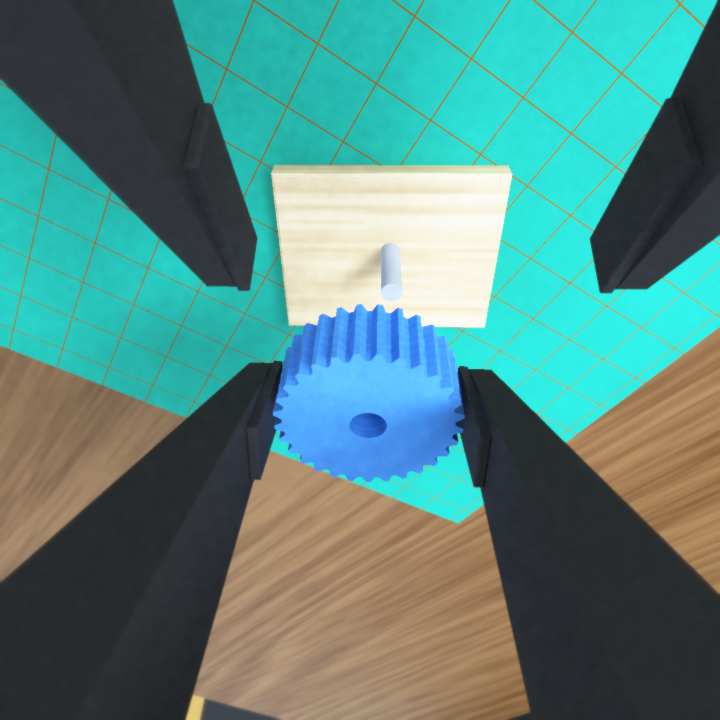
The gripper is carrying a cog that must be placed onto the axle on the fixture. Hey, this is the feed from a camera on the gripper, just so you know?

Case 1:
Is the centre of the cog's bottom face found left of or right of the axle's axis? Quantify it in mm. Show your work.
Leading end at (369, 374), axle at (391, 292)
Gap along the axis ≈ 42.4 mm
Pushed straight on, it lands at (371, 282)
Its miss has a component of 20.2 px left
Scale that way ≈ 3.22 px/mm
Offset = 20.2 / 3.22 = 6.3 mm
Answer: 6.3 mm left

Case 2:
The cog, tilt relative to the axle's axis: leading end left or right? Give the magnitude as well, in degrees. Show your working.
Leading end at (369, 374)
10 mm back along its center line: (368, 403)
If it were straight, that would be at (369, 402)
The difference has a component of 0.4 px left
At about 4.27 px/mm, that's 0.4 / 4.27 = 0.1 mm
Its rear end leans asin(0.1 / 10) = 1° that way, so its leading end points right
Answer: 1° right

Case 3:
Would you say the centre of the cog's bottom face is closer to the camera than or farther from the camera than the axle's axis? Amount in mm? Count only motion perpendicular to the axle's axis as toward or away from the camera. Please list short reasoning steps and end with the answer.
Leading end at (369, 374), axle at (391, 292)
Gap along the axis ≈ 42.4 mm
Pushed straight on, it lands at (371, 282)
Its miss has a component of 11.2 px closer to the camera
Scale that way ≈ 2.73 px/mm
Offset = 11.2 / 2.73 = 4.1 mm
Answer: 4.1 mm closer

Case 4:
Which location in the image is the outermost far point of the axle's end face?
(391, 301)

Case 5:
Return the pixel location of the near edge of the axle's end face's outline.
(391, 283)

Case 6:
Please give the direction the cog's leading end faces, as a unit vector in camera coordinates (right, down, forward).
[0.03, -0.67, 0.75]

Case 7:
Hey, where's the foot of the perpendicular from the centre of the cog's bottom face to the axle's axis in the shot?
(395, 385)
